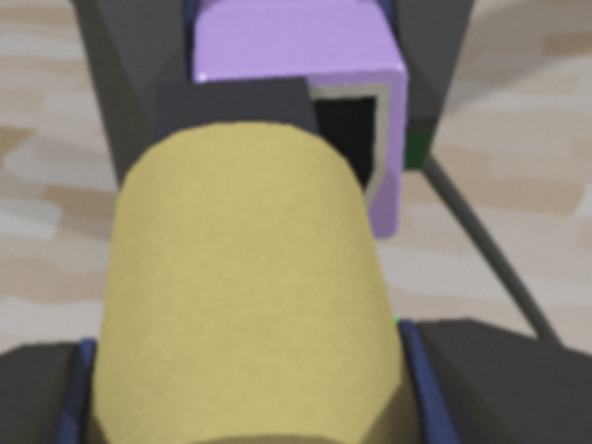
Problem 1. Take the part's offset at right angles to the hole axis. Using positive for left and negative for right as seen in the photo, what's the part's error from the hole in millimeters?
+6 mm
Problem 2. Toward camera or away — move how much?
3 mm away from the camera.
